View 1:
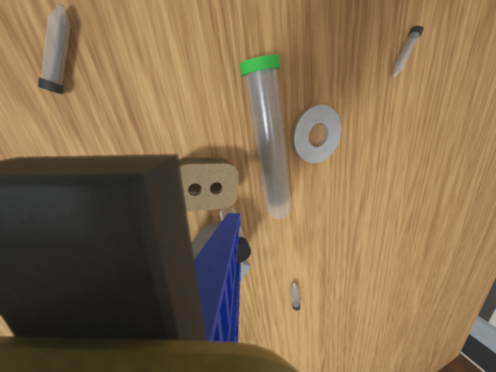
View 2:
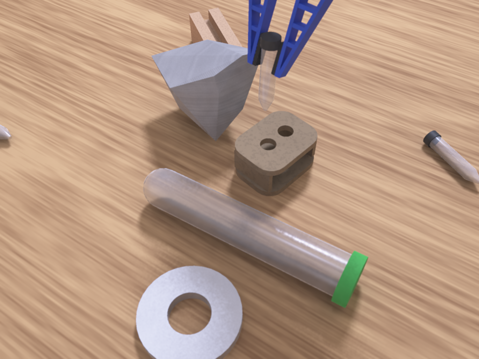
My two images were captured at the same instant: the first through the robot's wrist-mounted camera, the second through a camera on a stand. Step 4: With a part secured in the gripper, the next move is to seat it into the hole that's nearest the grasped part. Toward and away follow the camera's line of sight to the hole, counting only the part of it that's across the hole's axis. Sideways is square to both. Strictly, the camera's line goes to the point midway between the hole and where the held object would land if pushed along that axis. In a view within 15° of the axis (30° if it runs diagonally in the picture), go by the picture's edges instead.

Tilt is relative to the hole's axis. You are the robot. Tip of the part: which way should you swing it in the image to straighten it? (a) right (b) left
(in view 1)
b
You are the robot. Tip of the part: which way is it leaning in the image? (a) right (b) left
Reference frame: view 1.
a
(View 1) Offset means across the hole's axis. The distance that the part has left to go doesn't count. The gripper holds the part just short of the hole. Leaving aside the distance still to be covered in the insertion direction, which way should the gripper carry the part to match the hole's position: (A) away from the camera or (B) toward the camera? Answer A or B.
B
